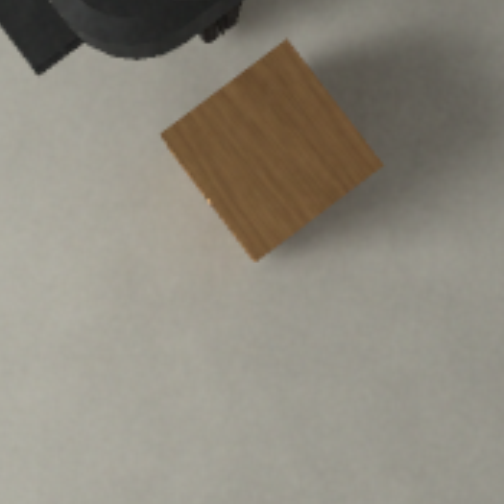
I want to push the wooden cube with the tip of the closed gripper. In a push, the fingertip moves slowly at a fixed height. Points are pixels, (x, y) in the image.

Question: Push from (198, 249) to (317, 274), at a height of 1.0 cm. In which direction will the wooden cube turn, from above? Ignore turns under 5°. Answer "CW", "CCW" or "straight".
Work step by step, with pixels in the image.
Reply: In the image, it goes mostly right.
The center of mass is at (269, 157). Projected to the push's height, it's at (267, 161).
The push's line passes below the center of mass.
Pushing right, below the center of mass, turns it counterclockwise.
Answer: CCW
